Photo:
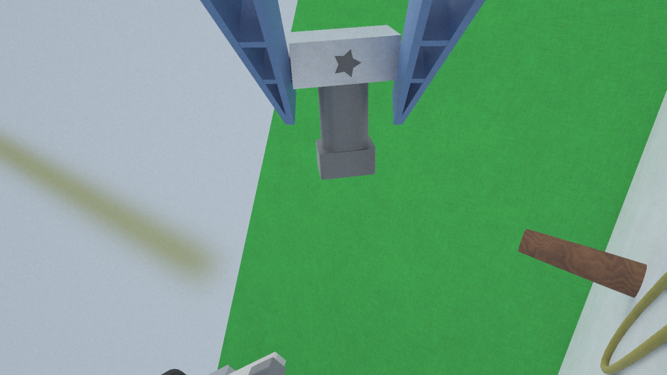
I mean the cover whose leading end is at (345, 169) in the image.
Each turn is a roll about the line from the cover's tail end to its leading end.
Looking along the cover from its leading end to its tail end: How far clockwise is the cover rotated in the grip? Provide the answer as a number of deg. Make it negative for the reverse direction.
+10
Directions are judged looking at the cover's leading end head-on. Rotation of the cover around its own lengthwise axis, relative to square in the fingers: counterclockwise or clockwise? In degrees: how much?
Clockwise, 10°
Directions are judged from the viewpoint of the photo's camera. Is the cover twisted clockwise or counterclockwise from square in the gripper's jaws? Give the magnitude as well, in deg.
Counterclockwise, 10°
